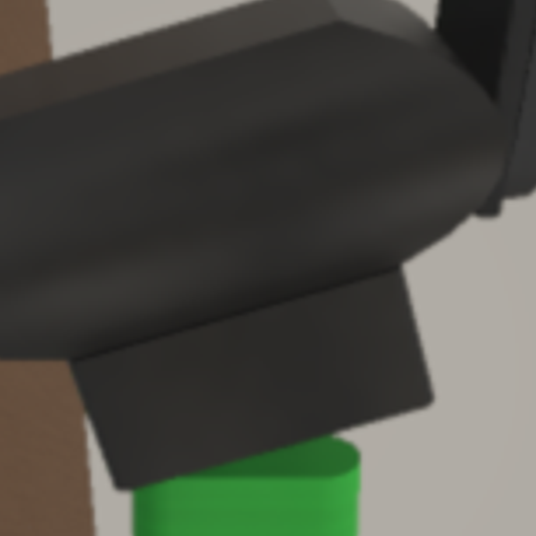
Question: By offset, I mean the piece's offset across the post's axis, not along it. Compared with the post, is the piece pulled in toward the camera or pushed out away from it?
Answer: Pushed out
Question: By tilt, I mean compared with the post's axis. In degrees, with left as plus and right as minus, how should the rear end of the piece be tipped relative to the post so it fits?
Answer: -15°
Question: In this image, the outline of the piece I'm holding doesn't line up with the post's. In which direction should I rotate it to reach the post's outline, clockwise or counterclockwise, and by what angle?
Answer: Clockwise, 5°.
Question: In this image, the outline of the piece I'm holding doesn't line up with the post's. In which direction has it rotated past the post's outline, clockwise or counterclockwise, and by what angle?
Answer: Counterclockwise, 5°.
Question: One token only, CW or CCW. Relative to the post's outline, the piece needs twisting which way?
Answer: CW
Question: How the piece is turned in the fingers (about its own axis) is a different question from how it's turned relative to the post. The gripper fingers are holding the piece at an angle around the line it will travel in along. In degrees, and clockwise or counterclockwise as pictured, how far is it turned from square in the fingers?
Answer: 13 degrees, clockwise
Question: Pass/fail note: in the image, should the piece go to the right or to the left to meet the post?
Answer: To the left
